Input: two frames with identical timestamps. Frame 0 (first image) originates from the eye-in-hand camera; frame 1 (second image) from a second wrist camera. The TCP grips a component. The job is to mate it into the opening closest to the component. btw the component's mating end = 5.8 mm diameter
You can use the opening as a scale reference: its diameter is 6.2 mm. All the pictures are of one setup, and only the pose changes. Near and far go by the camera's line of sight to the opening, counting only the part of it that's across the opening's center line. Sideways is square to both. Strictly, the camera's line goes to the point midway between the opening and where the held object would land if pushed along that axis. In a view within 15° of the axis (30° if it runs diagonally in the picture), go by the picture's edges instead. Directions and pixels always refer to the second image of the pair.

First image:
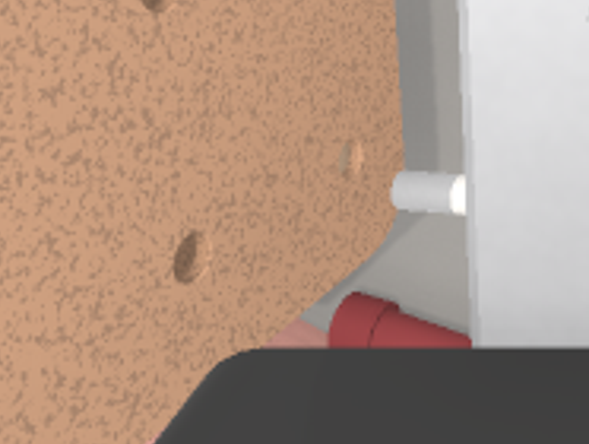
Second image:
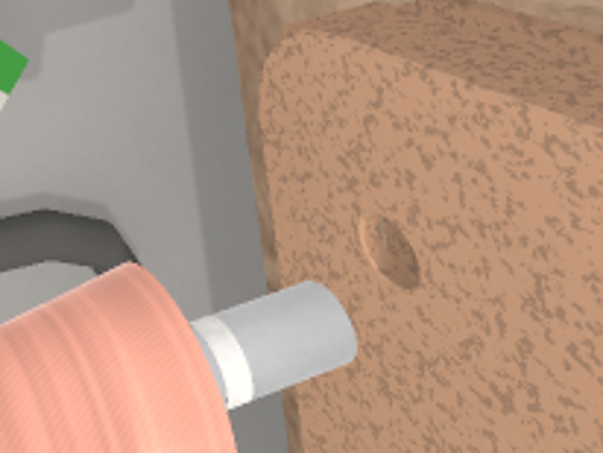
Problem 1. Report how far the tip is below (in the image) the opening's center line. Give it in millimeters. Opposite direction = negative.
3.0

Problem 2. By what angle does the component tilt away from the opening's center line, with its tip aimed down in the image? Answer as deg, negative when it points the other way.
0

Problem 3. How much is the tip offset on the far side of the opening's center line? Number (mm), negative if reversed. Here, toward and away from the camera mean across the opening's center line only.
-5.7

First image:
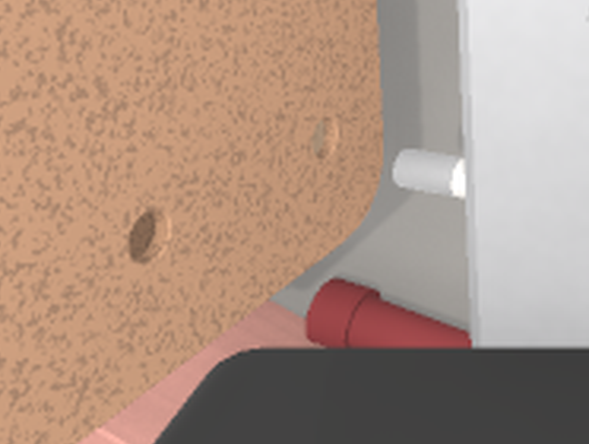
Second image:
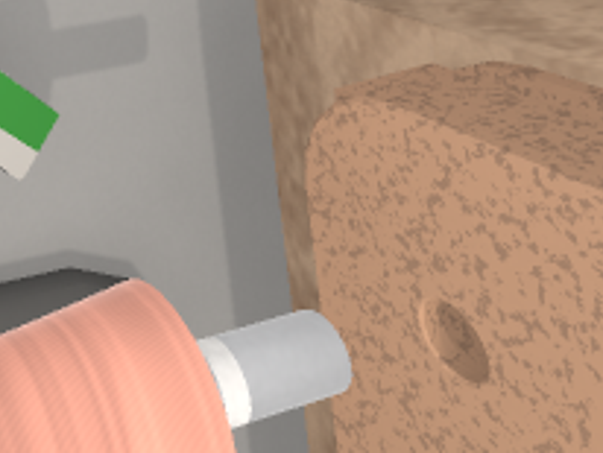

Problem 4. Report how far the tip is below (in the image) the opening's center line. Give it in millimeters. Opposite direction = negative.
-2.4

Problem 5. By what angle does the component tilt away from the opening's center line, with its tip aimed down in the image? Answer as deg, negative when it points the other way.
2

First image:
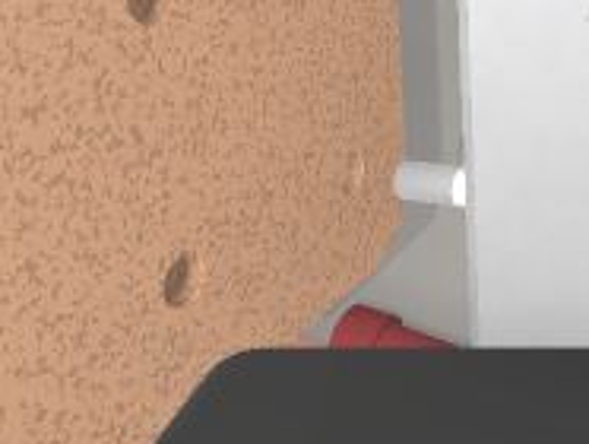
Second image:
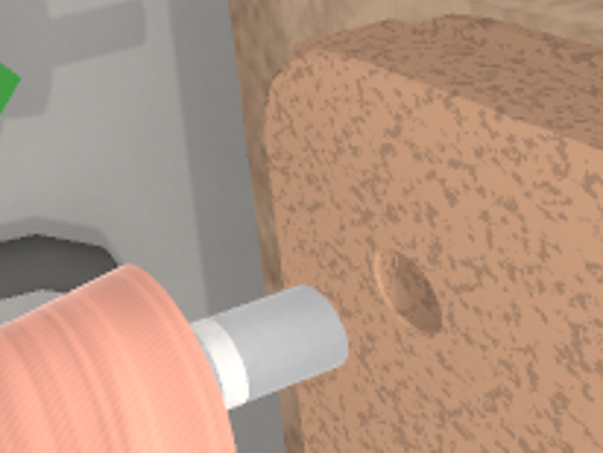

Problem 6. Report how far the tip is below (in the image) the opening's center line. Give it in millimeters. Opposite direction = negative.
0.0

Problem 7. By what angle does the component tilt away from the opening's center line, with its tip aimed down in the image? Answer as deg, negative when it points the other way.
0
